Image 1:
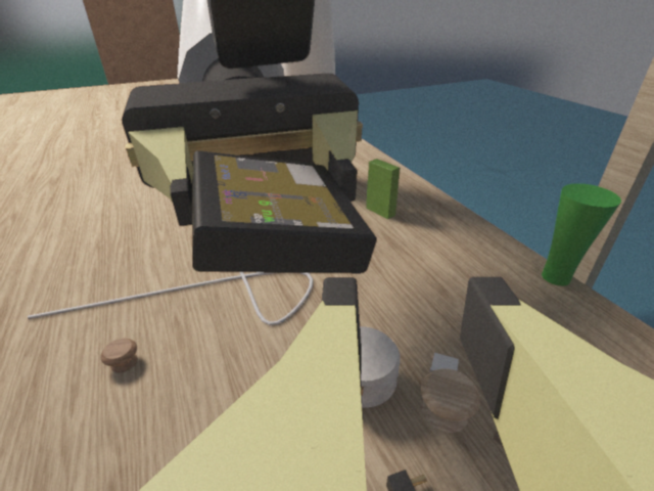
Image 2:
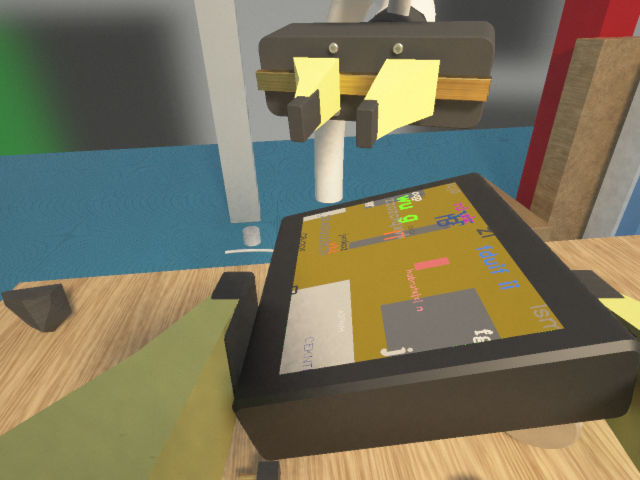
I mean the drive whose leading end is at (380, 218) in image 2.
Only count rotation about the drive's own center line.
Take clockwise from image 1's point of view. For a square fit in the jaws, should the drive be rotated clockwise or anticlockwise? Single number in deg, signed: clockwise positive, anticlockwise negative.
-13.6
